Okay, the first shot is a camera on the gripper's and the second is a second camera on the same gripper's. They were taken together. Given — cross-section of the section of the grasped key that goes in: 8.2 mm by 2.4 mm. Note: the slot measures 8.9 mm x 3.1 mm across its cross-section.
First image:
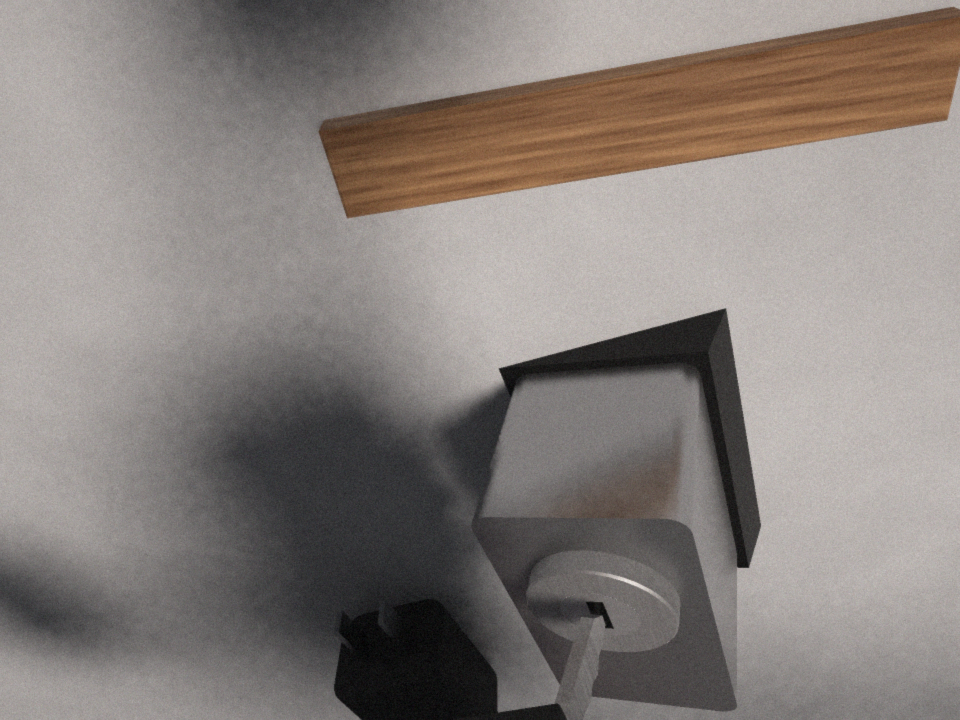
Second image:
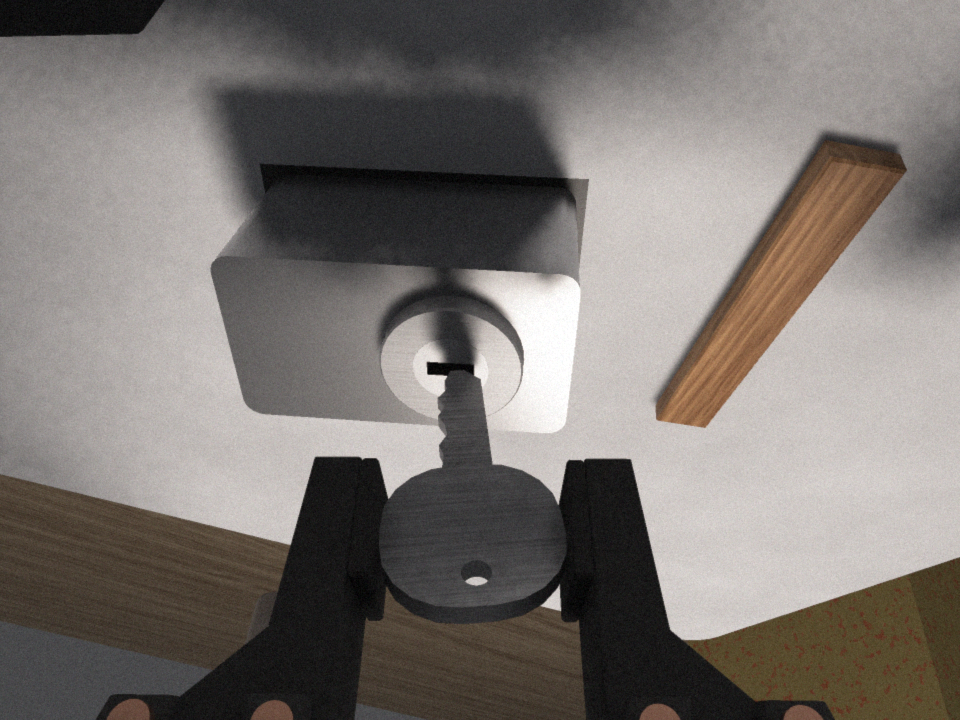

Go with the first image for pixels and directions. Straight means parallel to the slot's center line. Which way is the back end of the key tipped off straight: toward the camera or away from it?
The back end is tipped toward the camera.

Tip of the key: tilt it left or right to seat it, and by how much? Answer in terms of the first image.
Left by 6.3°

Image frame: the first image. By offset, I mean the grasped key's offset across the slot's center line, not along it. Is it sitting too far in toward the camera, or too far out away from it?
Too far in toward the camera

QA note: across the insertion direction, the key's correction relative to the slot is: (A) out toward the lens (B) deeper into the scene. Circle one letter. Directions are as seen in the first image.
B
